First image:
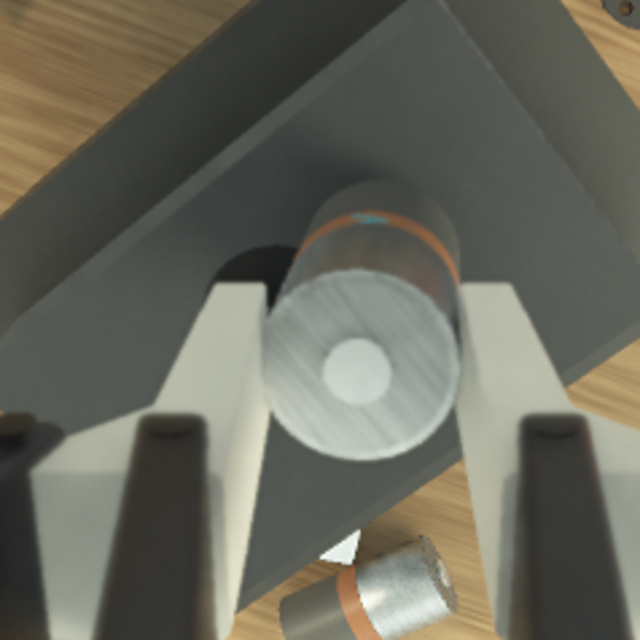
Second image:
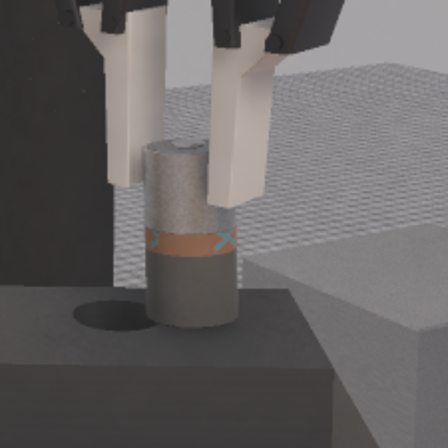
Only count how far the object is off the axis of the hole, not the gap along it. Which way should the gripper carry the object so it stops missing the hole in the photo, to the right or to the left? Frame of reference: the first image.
It should carry it to the left.
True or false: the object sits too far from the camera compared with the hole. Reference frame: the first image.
False
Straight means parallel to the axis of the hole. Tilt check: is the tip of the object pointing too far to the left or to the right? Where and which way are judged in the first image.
right
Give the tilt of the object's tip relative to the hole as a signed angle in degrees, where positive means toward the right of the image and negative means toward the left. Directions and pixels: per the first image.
+4°
